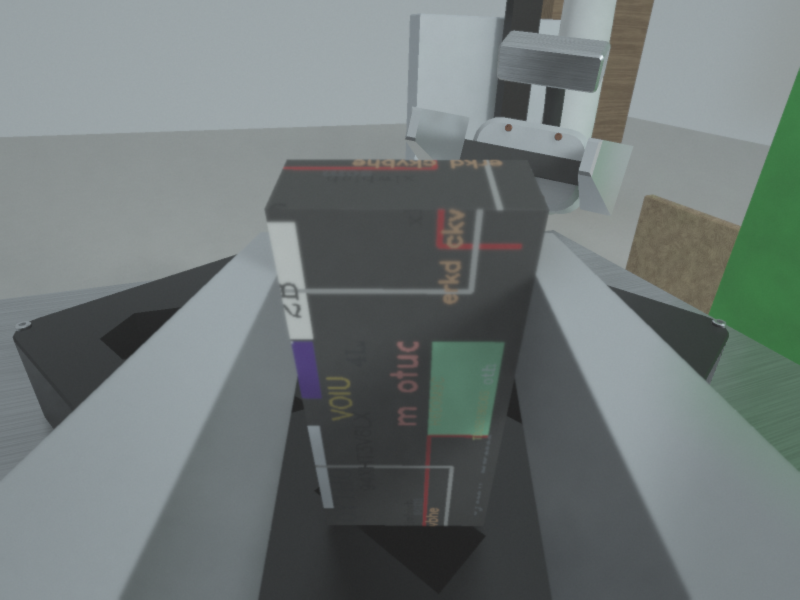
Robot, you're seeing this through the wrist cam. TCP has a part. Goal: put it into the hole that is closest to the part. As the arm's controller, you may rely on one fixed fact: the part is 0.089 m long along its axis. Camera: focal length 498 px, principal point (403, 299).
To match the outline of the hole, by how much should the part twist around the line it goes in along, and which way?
Clockwise, 40°.

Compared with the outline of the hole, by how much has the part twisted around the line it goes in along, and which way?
Anticlockwise, 40°.

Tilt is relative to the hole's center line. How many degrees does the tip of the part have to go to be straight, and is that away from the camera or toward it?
11°, toward the camera

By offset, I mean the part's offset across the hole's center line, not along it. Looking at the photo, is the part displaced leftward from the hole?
No

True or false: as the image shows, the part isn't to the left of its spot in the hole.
True

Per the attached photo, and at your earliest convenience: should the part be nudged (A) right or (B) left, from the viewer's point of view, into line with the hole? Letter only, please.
B

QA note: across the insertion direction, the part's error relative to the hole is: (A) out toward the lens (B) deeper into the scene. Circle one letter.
B
